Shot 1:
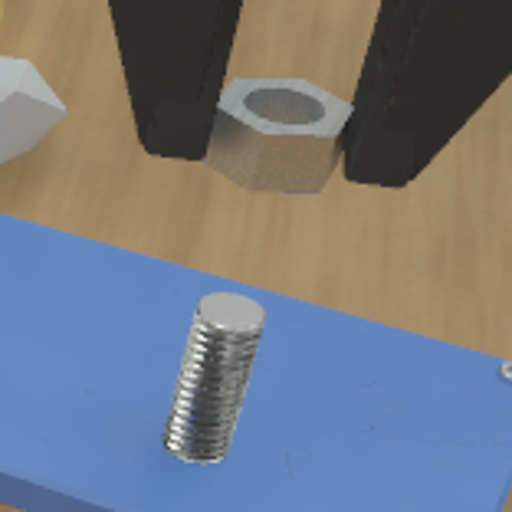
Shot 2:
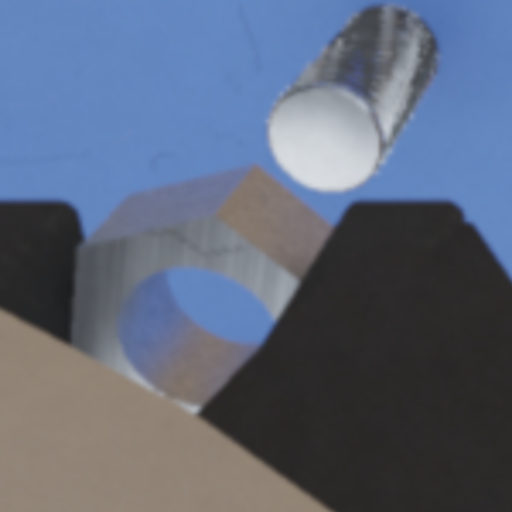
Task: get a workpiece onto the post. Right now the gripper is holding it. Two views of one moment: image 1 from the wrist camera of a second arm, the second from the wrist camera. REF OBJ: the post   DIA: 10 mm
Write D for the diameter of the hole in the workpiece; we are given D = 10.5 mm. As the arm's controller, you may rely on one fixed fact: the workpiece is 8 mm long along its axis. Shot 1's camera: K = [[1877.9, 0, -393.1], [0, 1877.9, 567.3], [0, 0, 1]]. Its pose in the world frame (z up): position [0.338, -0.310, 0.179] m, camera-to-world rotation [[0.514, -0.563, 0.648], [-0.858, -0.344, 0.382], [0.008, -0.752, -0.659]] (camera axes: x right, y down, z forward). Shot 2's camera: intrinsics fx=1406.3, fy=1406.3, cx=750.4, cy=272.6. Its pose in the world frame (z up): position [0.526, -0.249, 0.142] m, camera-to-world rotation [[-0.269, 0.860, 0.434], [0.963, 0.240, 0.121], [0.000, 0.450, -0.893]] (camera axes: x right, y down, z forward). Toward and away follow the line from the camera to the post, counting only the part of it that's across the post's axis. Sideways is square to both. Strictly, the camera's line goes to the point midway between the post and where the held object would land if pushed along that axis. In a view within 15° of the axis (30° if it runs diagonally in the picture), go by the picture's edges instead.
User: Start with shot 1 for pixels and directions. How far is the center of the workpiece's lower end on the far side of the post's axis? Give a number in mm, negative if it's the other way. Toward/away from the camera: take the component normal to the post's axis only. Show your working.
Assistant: Shot 1: leading end at (269,164), post at (231,310)
Shot 2: leading end at (242,278), post at (324,140)
Let g be the gap along the axis, d the offset away from shot 1's camera, and s the offset to the right in shot 1
s ≈ -0.2 mm
In shot 1 it looks 19.9 mm out along the axis: 0.85 g + 0.52 d = 19.9
In shot 2 it looks 1.1 mm across the axis (right is positive): 0.55 d - 0.84 s = 1.1
Solving: g = 22.4 mm, d = 1.7 mm
So: 1.7
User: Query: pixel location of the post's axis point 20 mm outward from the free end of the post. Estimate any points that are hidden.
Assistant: (265,185)
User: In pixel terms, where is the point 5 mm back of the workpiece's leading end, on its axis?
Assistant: (278,130)
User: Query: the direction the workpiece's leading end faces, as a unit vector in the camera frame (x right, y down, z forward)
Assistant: [-0.01, 0.76, 0.65]
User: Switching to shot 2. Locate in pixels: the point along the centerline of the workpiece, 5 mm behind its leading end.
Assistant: (218,313)
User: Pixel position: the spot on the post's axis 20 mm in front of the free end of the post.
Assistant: (248,243)
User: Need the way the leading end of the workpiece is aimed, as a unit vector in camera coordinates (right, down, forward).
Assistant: [0.00, -0.46, 0.89]
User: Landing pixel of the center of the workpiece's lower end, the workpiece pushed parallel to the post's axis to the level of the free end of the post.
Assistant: (327,158)
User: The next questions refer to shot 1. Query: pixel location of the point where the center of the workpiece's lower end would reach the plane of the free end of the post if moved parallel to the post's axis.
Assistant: (231,303)
